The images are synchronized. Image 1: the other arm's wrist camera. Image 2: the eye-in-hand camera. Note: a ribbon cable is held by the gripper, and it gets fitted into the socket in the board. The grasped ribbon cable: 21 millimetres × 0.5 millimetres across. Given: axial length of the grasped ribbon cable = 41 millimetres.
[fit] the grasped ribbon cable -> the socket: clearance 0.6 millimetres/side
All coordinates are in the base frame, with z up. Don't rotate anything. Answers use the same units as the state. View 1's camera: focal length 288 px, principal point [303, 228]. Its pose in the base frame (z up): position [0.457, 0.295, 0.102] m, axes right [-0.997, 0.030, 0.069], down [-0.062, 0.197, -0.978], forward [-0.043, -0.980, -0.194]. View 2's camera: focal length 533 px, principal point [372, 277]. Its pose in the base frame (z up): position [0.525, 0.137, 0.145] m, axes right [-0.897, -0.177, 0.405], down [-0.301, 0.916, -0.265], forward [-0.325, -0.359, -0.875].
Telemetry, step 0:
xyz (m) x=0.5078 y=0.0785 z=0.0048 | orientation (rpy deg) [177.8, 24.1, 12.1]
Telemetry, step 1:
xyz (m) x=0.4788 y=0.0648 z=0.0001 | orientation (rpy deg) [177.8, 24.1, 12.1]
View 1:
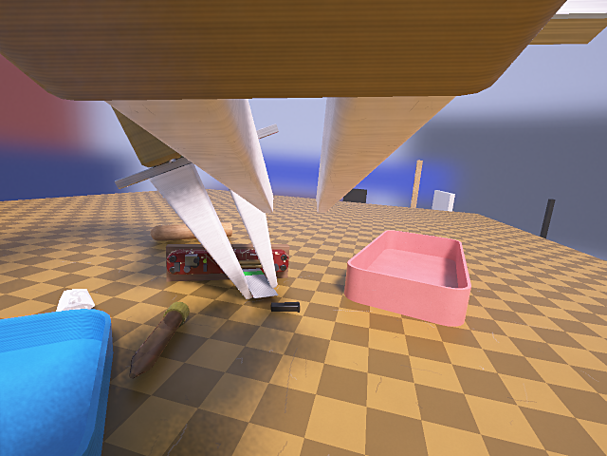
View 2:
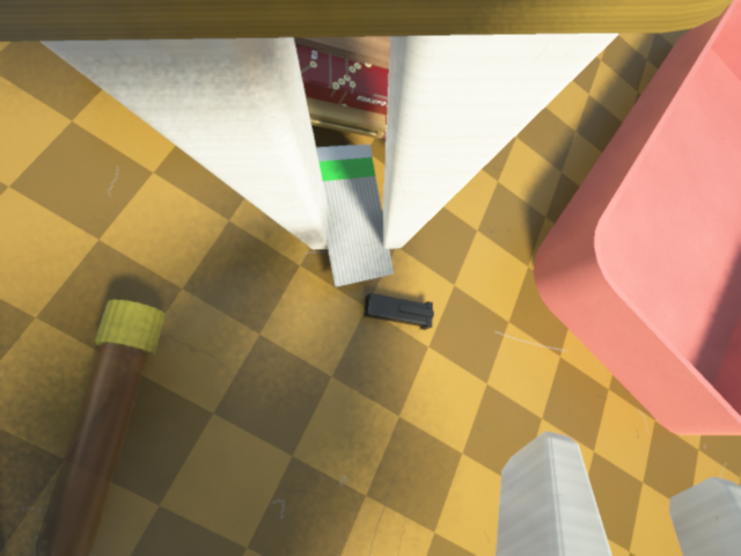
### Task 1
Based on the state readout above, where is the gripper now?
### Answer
x=0.4788 y=0.0648 z=0.0001
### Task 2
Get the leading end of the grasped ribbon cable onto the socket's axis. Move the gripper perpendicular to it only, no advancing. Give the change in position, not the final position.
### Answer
x=0.0000 y=0.0000 z=0.0026
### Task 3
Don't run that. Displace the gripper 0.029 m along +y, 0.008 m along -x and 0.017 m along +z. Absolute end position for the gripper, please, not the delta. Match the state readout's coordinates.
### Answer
x=0.4708 y=0.0938 z=0.0171
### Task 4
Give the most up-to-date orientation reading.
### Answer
[177.8, 24.1, 12.1]
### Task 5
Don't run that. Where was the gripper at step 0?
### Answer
x=0.5078 y=0.0785 z=0.0048
